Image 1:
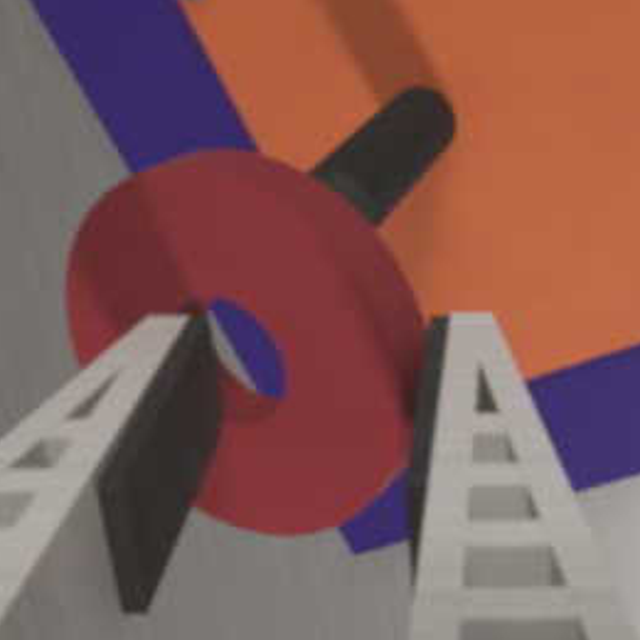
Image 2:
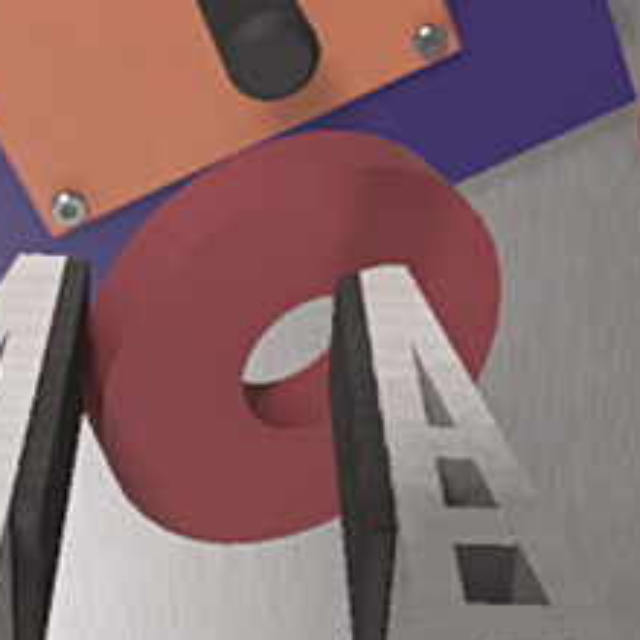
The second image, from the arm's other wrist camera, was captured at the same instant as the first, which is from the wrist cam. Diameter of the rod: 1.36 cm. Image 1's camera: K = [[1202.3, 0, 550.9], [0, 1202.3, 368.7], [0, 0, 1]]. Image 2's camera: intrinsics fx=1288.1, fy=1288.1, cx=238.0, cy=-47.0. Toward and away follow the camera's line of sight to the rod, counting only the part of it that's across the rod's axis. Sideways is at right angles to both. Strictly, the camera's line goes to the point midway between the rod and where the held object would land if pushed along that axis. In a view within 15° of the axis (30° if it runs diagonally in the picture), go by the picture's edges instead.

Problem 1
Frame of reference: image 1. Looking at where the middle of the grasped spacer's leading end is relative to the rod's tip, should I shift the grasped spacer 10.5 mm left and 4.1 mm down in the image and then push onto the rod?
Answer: Not yet. Tilt the grasped spacer's tail end 13° right, pivoting on its leading end. Then make that move, and push it straight on.
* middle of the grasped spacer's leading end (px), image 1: [264, 337]
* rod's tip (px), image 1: [326, 217]
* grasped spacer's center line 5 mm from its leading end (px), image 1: [237, 355]
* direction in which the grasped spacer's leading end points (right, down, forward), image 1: [0.39, -0.41, 0.83]
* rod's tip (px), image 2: [276, 63]
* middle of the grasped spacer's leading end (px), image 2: [282, 319]
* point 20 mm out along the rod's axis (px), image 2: [313, 135]
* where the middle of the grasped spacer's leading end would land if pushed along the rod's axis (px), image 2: [199, 94]
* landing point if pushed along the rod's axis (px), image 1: [392, 195]

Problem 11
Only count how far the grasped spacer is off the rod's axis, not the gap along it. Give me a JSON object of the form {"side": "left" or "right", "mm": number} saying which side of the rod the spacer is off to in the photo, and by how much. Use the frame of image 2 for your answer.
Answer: {"side": "left", "mm": 11.2}

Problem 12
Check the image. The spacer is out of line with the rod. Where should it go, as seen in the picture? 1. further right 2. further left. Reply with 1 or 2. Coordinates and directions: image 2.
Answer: 1
